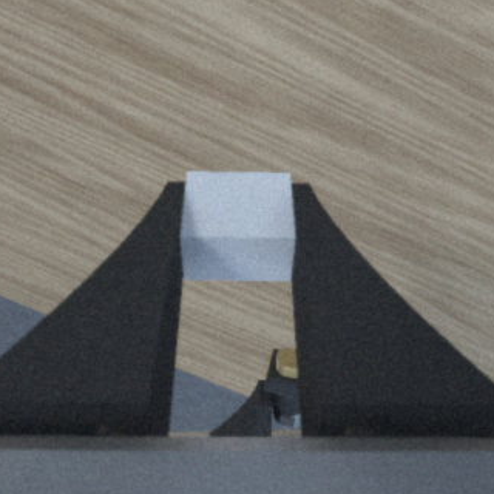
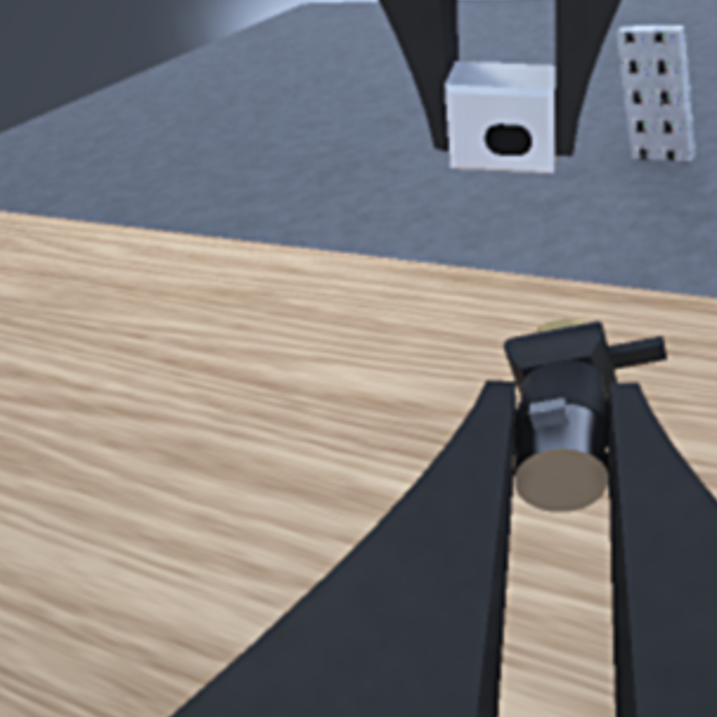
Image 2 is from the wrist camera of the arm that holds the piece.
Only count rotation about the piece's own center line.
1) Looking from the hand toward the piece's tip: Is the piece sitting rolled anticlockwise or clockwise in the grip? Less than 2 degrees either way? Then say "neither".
anticlockwise
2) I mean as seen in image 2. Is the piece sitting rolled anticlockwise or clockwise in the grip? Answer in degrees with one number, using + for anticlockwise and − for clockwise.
+14
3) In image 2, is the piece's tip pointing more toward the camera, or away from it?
away
